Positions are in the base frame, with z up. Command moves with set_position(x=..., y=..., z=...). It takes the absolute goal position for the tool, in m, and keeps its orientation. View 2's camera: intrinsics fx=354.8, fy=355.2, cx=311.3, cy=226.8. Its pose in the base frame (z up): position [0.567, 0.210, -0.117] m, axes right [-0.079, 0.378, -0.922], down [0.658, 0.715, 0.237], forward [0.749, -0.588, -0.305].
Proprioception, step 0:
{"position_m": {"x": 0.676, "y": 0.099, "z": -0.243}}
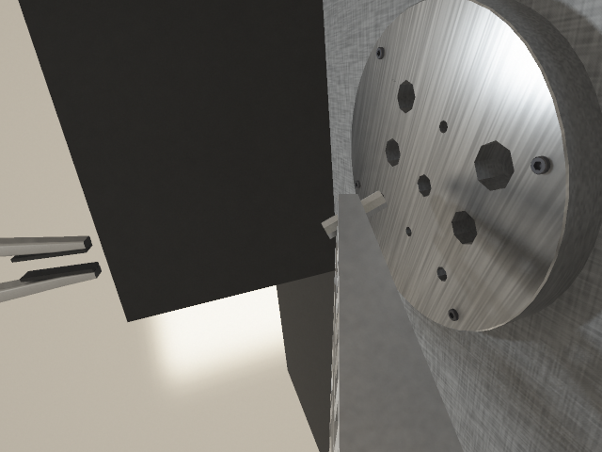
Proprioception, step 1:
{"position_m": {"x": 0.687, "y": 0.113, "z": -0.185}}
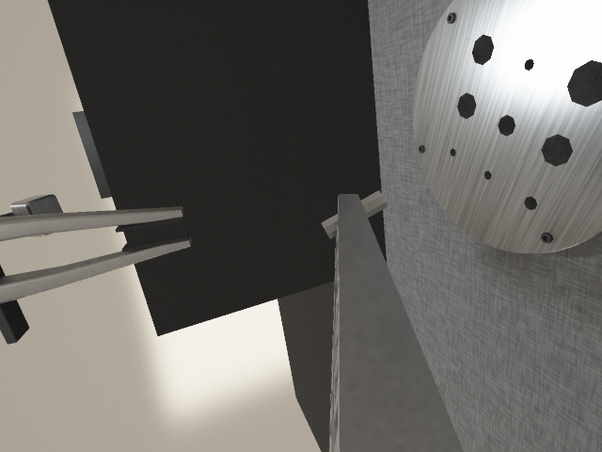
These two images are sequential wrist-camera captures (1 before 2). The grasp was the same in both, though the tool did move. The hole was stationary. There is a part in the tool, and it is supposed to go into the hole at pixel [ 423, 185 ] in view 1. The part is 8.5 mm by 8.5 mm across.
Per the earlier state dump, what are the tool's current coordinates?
{"x": 0.687, "y": 0.113, "z": -0.185}
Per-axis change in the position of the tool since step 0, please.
{"x": 0.011, "y": 0.014, "z": 0.058}
